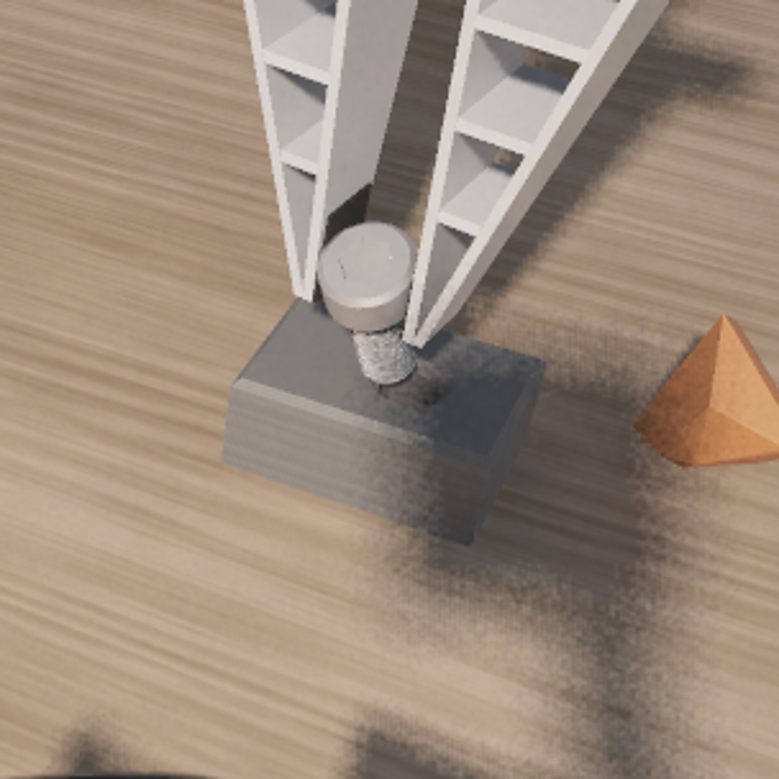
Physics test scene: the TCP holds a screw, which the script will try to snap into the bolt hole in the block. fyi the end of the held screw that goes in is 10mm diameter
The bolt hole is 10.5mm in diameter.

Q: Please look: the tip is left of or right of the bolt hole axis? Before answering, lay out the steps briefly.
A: Tip at (388, 360), bolt hole at (411, 381)
Gap along the axis ≈ 2.4 mm
Pushed straight in, it lands at (386, 371)
Its miss has a component of 26.6 px left
Scale that way ≈ 5.83 px/mm
Offset = 26.6 / 5.83 = 4.6 mm
Answer: left
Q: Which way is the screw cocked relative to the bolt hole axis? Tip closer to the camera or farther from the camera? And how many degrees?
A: 28 degrees farther
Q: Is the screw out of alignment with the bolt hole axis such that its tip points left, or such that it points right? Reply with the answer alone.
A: right
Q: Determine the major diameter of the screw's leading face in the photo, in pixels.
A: 57
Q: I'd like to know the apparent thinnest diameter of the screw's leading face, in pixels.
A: 48
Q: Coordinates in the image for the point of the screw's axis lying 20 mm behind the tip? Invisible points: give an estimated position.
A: (374, 299)
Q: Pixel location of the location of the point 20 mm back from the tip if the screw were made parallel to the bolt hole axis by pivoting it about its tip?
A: (409, 260)
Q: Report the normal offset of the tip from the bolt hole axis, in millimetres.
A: 4.9
